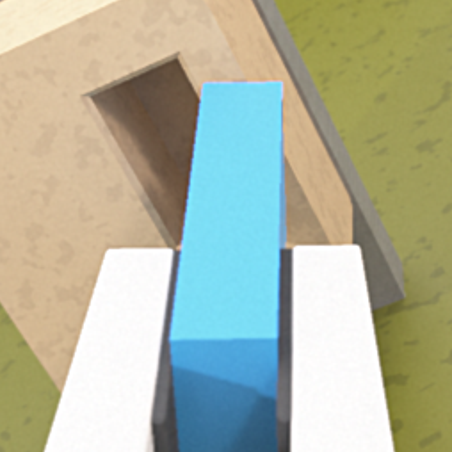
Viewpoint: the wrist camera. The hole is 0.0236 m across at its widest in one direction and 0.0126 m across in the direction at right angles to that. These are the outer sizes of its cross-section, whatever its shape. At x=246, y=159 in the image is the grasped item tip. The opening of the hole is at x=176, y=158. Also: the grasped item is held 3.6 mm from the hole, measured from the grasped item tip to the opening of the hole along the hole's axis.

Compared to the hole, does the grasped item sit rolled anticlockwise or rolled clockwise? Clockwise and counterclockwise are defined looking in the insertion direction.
clockwise
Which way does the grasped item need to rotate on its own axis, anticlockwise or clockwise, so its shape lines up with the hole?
anticlockwise
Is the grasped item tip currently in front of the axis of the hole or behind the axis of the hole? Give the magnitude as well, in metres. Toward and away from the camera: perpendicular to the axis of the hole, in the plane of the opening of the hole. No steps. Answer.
in front, 0.0033 m
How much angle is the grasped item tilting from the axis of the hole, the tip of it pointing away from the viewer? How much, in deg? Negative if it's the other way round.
-1
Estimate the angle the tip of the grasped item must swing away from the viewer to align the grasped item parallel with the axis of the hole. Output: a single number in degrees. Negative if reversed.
1
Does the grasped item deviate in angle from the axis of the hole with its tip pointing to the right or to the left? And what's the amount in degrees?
left, 2°
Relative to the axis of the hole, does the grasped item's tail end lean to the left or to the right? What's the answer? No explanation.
right
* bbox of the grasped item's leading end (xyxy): [203, 82, 286, 231]
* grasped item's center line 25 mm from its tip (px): x=239, y=257
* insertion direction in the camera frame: [0.00, -0.56, 0.83]
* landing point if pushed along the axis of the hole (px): x=247, y=147
